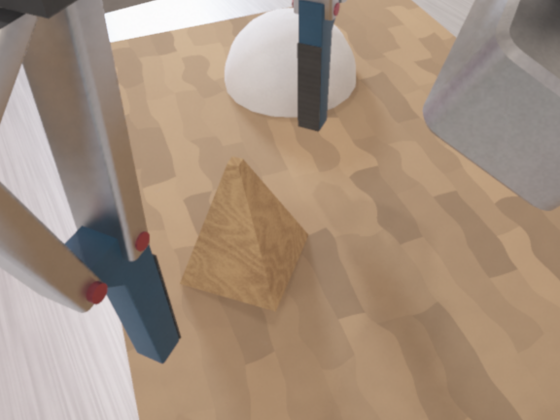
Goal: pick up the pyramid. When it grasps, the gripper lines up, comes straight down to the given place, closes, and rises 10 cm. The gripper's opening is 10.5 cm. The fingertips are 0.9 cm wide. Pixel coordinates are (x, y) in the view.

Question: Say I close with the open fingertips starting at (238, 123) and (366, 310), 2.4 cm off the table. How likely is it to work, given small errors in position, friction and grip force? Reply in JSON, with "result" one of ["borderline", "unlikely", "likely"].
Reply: {"result": "unlikely"}
